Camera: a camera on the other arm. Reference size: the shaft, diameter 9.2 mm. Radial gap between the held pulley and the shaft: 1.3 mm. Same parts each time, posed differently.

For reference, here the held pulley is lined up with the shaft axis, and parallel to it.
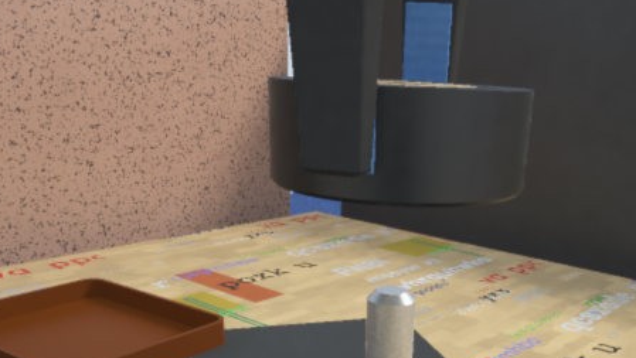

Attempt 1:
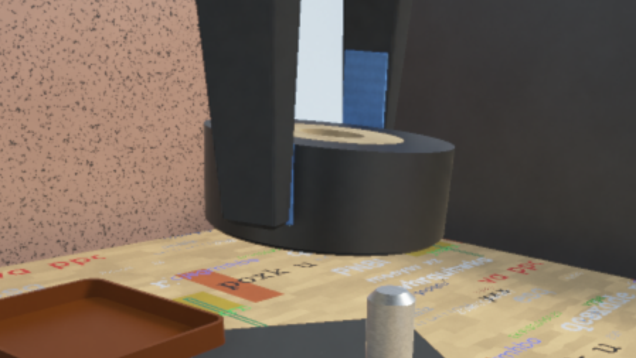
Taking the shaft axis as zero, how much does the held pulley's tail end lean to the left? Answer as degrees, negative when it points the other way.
-3
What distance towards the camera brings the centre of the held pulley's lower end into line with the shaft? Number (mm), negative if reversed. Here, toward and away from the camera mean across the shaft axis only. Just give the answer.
+5.1
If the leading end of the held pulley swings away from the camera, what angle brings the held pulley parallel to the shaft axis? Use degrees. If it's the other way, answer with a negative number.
0
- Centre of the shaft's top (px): (391, 290)
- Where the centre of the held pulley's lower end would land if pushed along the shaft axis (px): (326, 280)

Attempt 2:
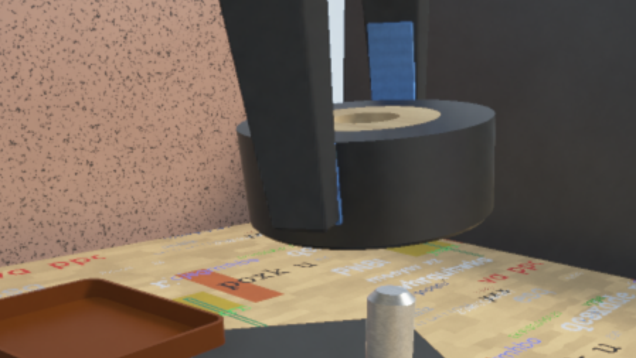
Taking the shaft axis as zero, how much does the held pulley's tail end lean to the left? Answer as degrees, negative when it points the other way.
+6
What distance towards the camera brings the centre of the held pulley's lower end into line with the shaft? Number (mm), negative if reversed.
+2.5
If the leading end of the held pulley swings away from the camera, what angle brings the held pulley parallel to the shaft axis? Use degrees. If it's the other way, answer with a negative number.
-5
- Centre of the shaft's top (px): (391, 290)
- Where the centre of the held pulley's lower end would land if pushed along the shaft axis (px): (369, 285)

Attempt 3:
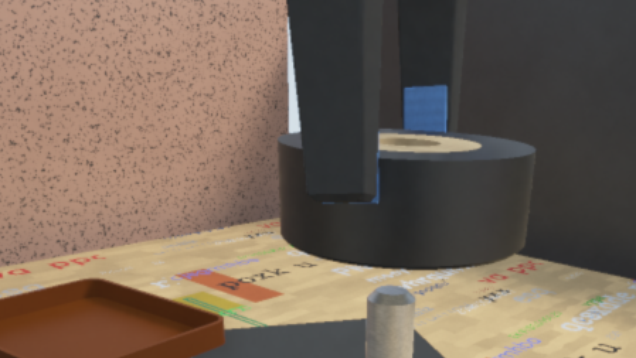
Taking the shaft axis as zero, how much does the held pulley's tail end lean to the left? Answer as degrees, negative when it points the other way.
0
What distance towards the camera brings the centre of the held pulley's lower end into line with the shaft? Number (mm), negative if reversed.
0.0
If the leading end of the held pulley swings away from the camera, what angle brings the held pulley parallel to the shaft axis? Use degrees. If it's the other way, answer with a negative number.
-1
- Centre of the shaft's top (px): (391, 290)
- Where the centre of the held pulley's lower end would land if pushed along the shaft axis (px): (400, 290)

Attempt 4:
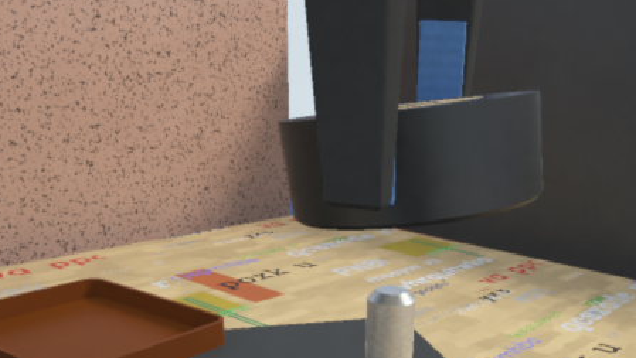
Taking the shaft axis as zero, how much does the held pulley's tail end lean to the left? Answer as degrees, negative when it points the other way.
+9
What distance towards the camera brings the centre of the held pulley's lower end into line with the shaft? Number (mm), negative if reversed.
-0.4
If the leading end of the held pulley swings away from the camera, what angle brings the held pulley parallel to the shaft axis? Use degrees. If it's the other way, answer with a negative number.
+2
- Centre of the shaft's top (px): (391, 290)
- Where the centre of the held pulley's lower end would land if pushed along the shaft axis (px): (412, 291)
